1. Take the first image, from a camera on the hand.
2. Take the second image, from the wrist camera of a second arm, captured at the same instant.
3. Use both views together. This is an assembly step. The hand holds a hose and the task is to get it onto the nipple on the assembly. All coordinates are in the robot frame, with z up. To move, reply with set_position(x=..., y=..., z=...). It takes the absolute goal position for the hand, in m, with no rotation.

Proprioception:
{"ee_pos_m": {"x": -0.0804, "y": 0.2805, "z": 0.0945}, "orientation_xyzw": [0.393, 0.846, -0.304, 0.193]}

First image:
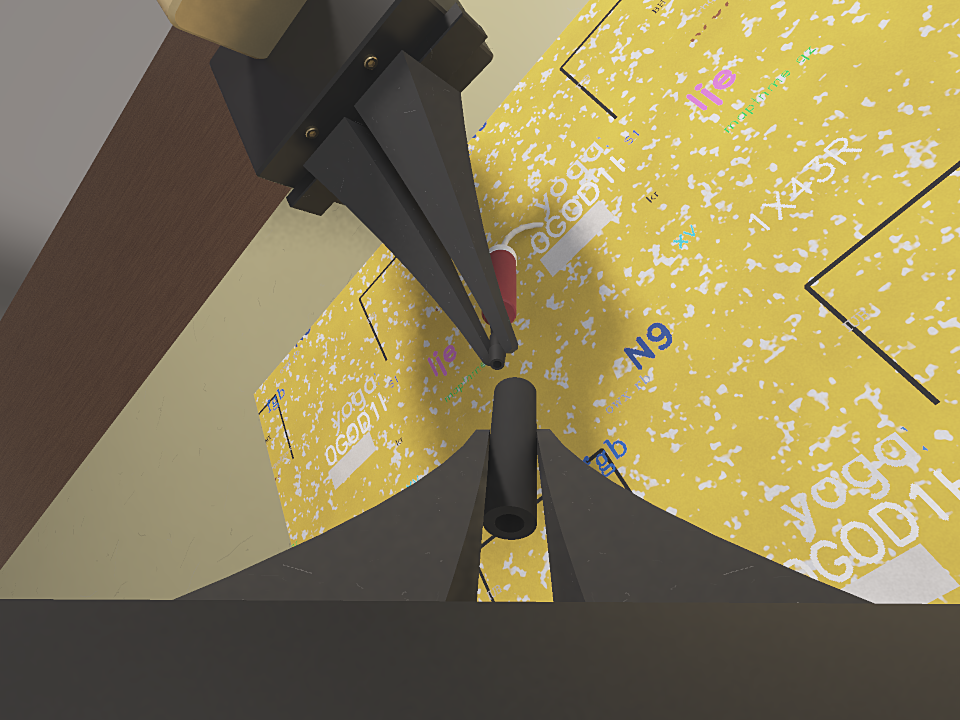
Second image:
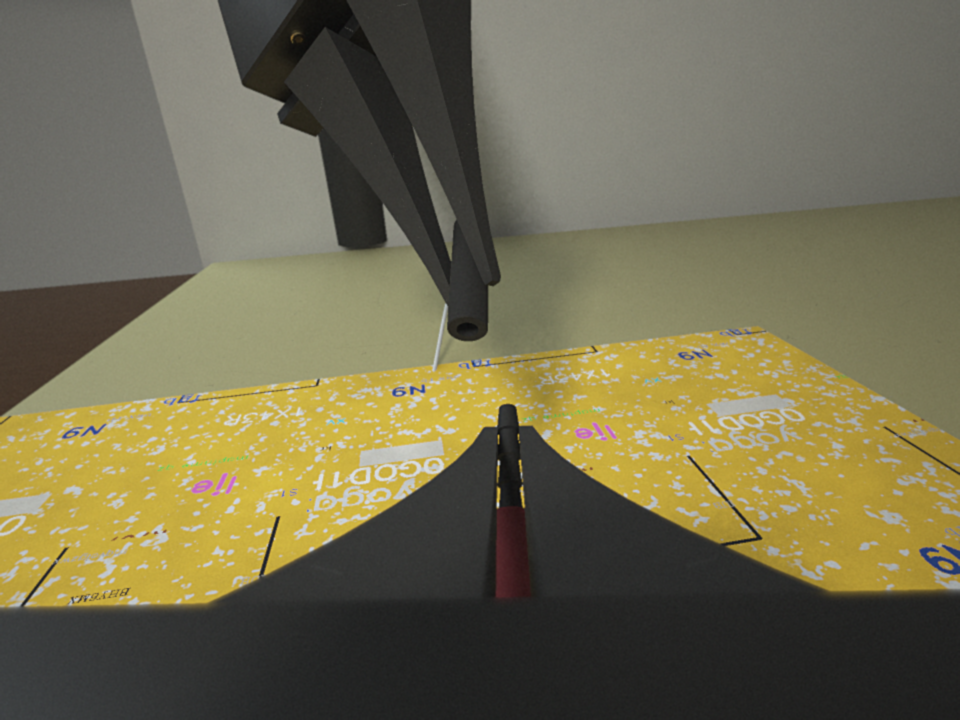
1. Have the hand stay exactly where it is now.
set_position(x=-0.0804, y=0.2805, z=0.0945)

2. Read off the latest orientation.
[0.393, 0.846, -0.304, 0.193]
